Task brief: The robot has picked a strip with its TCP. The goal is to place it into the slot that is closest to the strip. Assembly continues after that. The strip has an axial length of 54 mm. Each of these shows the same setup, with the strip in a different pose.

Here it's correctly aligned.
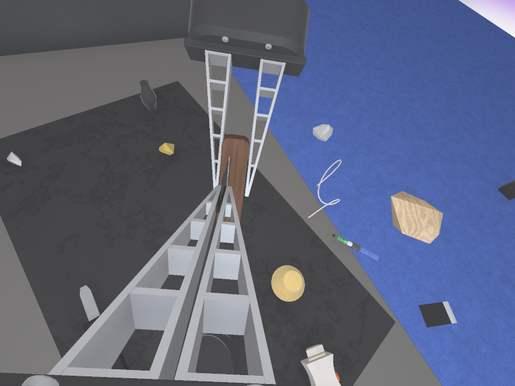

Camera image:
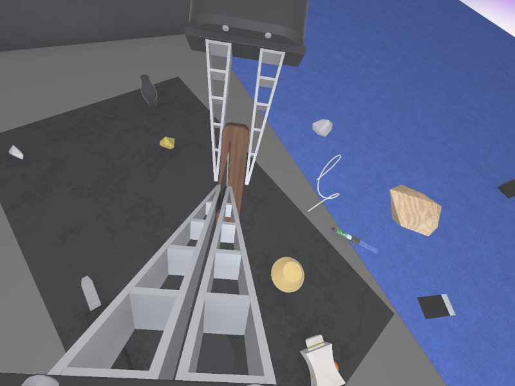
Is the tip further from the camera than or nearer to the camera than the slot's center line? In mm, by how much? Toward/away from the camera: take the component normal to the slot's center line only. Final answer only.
6.1 mm further
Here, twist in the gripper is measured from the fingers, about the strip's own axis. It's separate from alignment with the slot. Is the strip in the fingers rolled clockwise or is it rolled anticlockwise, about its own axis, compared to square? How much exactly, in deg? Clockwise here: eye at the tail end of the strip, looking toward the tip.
2 deg anticlockwise
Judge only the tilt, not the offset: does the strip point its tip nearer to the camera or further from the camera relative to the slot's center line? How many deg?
3 deg nearer
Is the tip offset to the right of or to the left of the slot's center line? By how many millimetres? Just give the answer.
1.7 mm right
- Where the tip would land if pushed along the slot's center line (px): (228, 167)

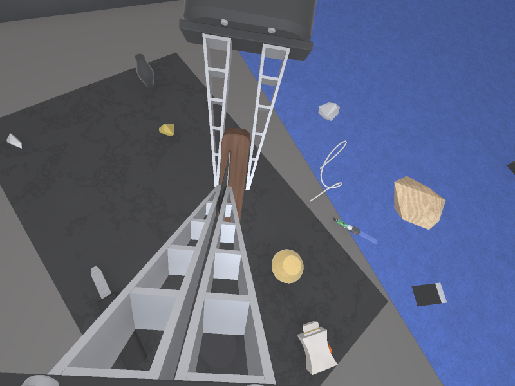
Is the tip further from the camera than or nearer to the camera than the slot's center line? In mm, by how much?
0.0 mm
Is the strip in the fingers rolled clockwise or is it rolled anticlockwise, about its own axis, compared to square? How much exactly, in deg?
0 deg
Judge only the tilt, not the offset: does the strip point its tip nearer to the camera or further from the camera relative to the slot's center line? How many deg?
0 deg
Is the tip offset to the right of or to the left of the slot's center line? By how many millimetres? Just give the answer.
0.0 mm
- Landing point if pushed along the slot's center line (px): (229, 167)
